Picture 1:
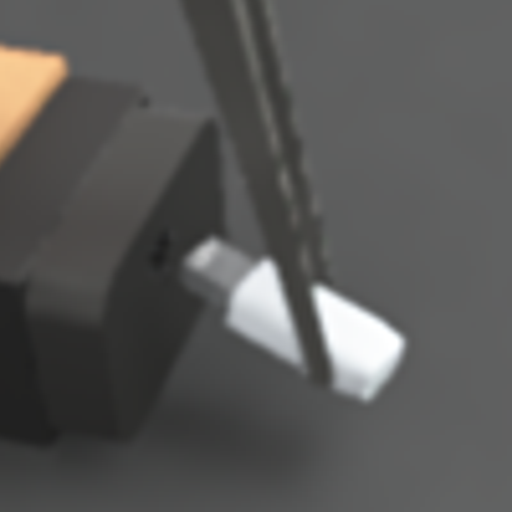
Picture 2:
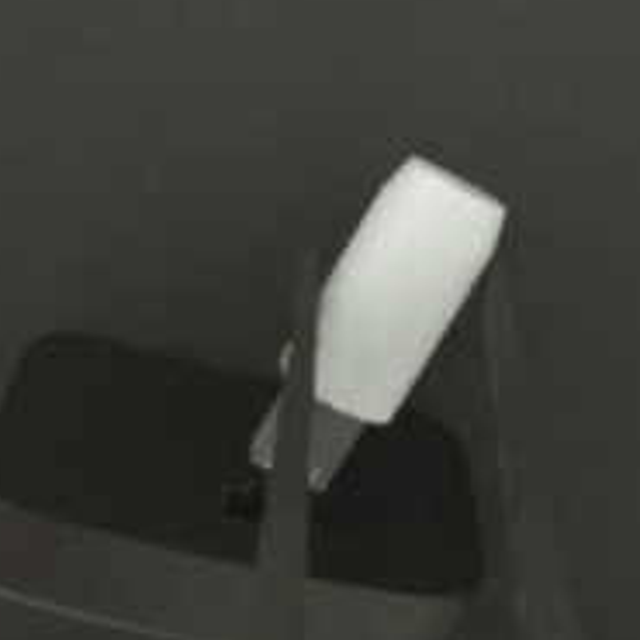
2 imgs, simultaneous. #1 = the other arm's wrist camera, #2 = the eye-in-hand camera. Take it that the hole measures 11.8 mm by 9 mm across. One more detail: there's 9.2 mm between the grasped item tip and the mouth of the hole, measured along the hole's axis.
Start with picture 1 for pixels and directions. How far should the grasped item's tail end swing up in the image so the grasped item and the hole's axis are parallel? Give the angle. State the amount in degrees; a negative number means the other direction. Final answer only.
+19

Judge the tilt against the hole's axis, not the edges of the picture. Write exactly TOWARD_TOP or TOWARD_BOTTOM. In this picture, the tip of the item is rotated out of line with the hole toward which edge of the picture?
TOWARD_TOP

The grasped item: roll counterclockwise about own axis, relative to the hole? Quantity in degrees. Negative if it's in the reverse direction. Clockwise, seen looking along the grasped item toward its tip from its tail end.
0

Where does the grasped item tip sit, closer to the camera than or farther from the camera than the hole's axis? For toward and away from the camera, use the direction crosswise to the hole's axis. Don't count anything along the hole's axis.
closer

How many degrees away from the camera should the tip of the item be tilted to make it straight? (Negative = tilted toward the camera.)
-4°
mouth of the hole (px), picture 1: (160, 250)
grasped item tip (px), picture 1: (195, 260)
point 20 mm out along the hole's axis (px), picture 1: (241, 264)
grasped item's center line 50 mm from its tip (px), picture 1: (376, 366)
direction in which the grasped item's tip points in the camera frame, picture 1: [-0.82, -0.52, 0.23]
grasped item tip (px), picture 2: (284, 469)
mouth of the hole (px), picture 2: (264, 510)
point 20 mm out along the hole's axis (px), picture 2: (293, 413)
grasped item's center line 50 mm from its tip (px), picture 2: (452, 194)
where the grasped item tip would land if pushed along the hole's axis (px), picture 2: (271, 511)
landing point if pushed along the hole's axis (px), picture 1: (159, 253)
